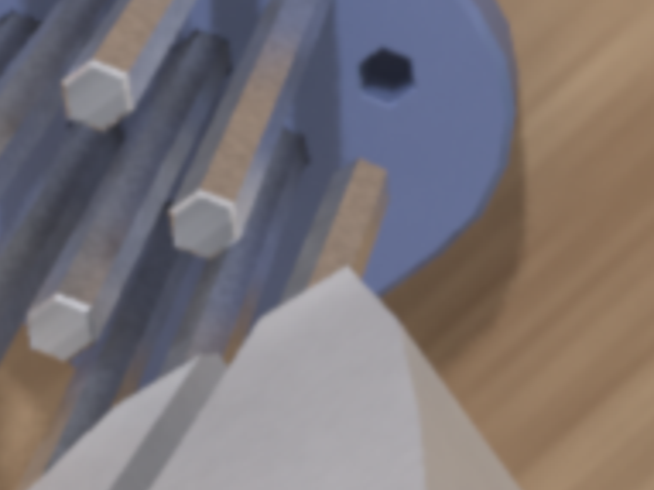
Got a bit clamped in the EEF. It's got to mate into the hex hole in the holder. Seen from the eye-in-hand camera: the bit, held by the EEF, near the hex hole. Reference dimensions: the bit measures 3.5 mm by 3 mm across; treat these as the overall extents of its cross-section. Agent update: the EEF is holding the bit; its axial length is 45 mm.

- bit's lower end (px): (362, 184)
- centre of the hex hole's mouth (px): (386, 77)
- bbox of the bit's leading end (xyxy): [334, 157, 390, 212]
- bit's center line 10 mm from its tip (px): (332, 261)
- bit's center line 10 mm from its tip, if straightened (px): (343, 254)
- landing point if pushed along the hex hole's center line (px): (390, 83)

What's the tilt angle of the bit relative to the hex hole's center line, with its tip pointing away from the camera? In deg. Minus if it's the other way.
-3.0

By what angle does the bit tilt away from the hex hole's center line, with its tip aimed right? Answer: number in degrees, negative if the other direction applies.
2.5

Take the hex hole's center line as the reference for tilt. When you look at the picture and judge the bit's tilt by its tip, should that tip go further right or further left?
The tip should go further left.
